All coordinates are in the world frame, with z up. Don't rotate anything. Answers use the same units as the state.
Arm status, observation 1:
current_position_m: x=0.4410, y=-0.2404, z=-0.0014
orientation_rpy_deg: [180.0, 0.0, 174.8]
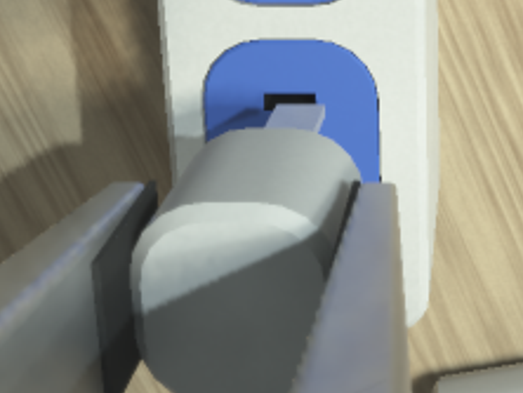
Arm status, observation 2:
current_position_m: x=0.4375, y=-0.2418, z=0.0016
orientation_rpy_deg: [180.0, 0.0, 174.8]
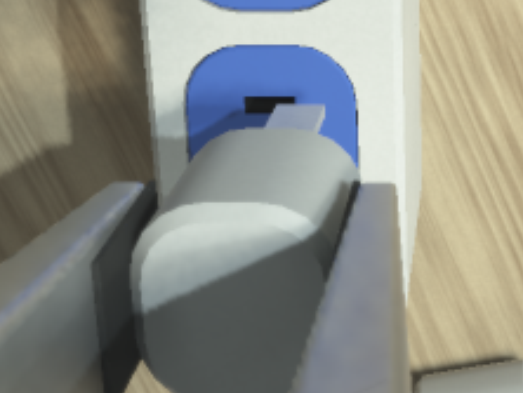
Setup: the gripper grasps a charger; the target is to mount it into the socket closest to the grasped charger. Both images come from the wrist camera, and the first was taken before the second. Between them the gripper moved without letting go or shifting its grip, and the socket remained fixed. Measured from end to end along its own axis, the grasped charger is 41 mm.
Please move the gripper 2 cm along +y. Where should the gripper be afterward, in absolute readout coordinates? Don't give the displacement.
x=0.4375, y=-0.2218, z=0.0016
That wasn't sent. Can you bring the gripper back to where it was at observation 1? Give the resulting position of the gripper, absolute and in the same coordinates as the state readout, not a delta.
x=0.4410, y=-0.2404, z=-0.0014
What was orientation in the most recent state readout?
[180.0, 0.0, 174.8]
